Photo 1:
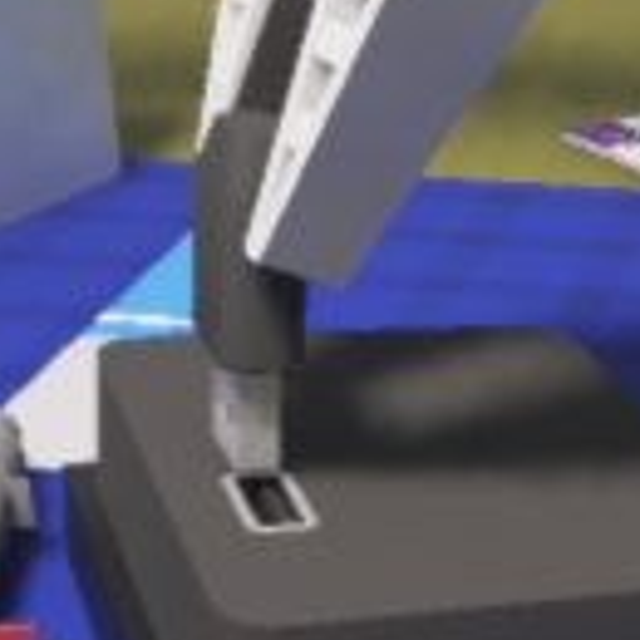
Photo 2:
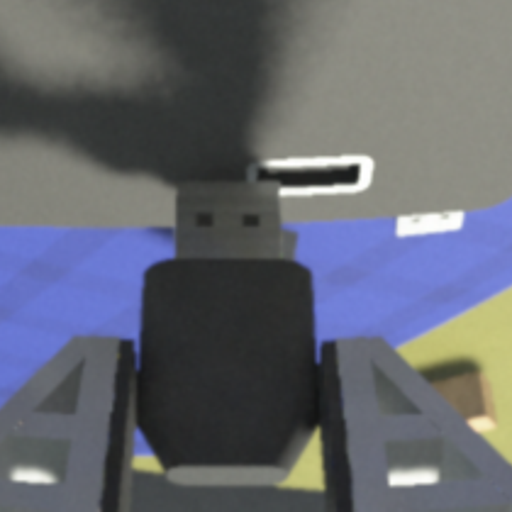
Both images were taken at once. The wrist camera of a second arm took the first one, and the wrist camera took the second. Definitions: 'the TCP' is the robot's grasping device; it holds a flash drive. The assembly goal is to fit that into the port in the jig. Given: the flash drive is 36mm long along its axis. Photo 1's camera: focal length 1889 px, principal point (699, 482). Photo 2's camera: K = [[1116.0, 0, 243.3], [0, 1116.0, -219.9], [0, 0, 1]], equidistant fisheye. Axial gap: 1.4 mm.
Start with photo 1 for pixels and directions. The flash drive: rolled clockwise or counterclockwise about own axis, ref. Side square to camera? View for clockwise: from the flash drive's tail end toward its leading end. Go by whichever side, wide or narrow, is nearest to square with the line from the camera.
Counterclockwise
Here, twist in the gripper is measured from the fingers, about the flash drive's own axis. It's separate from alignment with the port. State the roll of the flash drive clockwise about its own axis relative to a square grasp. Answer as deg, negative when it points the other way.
0
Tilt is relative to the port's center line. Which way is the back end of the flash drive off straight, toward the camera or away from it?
Away from the camera, by 2°.
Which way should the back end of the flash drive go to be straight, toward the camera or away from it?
Toward the camera, by 2°.
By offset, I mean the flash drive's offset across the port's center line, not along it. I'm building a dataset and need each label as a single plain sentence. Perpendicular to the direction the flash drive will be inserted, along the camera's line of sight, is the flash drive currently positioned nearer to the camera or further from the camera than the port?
It is positioned further from the camera.
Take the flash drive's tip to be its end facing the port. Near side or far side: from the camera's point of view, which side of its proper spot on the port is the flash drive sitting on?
Far side
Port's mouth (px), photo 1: (269, 500)
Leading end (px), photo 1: (245, 453)
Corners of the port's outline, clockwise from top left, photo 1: (232, 478), (278, 475), (307, 523), (258, 527)
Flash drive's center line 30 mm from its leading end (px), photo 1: (250, 180)
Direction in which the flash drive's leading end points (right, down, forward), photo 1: [-0.10, 0.93, 0.35]
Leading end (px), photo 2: (228, 190)
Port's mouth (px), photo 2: (309, 176)
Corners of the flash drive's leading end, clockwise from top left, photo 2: (176, 179), (279, 180), (278, 201), (177, 200)
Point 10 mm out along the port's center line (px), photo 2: (316, 246)
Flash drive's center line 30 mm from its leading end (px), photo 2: (227, 423)
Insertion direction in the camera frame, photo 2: [-0.05, -0.57, 0.82]
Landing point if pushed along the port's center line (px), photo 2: (227, 180)
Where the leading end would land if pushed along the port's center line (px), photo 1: (245, 465)
